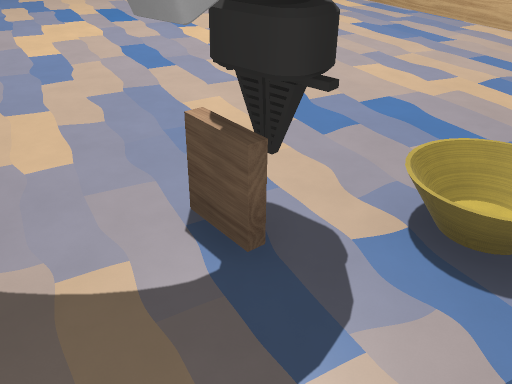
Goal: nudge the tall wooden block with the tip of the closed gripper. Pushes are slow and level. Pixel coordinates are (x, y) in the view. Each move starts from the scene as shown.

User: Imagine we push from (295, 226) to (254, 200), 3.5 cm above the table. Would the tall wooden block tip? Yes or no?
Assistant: No

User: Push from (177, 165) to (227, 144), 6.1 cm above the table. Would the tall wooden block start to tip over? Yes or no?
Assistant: Yes

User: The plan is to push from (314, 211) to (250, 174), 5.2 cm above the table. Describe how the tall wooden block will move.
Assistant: It slides along with almost no turn.
